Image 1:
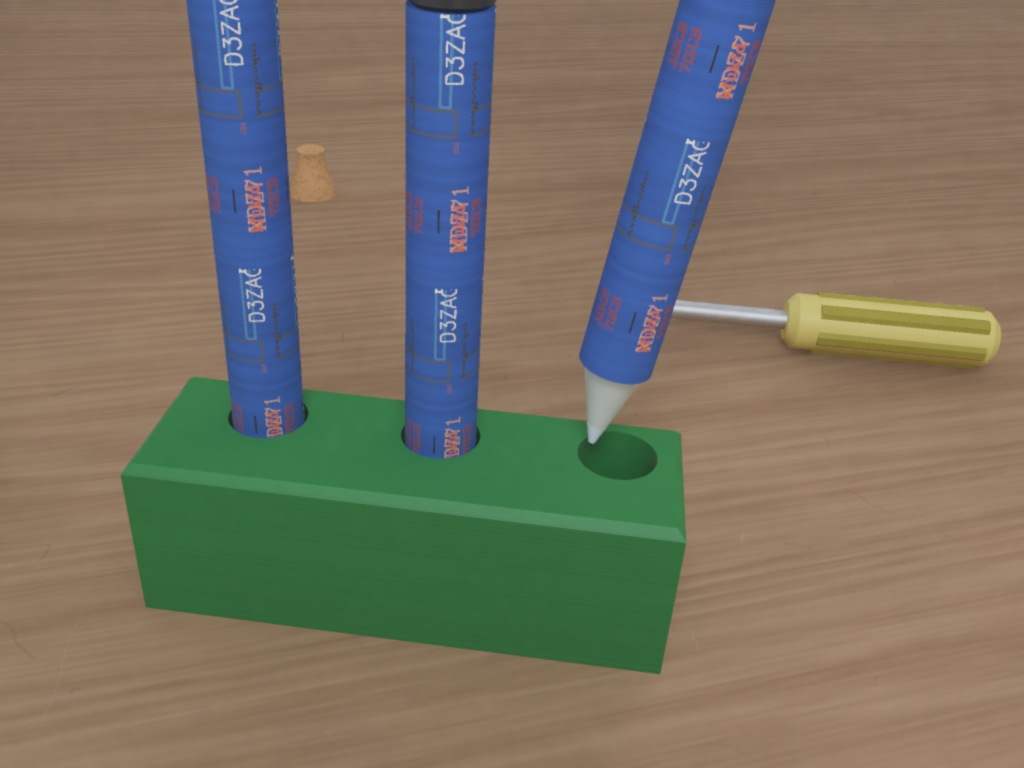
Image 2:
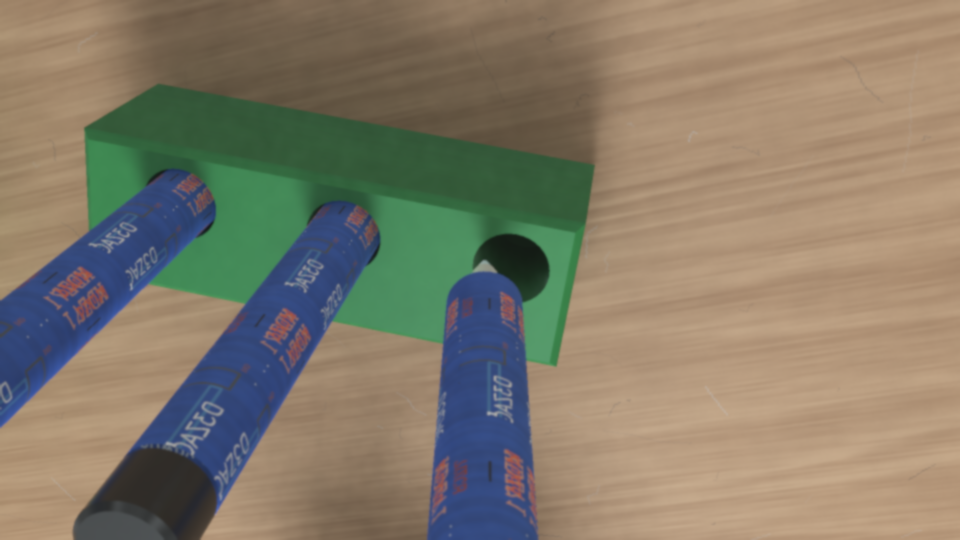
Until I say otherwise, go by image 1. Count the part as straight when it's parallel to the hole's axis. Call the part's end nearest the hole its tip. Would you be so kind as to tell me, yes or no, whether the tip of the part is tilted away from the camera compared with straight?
No

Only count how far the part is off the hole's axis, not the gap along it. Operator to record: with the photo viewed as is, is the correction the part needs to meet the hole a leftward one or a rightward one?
Rightward

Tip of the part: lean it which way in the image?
Right

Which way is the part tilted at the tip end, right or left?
Left

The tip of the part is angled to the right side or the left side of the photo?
It is angled to the left side.

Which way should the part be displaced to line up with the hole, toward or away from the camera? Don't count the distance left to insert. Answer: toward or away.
toward
